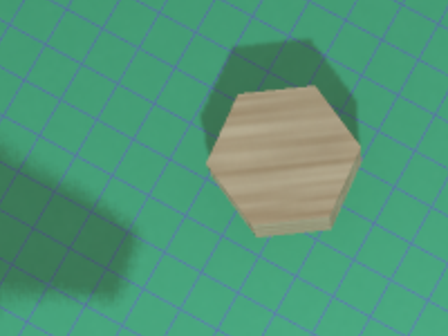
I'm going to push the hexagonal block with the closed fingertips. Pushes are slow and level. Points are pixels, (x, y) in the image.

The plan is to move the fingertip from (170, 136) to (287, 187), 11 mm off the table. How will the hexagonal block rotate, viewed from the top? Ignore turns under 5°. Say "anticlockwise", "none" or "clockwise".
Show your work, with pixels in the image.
In the image, it goes mostly right.
The center of mass is at (285, 162).
The push's line passes below the center of mass.
Pushing right, below the center of mass, turns it counterclockwise.
Answer: anticlockwise
